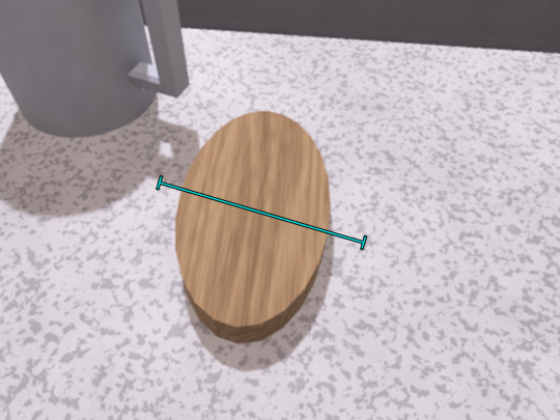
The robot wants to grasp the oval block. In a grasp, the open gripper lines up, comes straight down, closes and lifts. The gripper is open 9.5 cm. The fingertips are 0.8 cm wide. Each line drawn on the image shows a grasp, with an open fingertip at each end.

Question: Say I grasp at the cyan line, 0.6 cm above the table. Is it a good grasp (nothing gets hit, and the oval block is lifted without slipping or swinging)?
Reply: Yes.
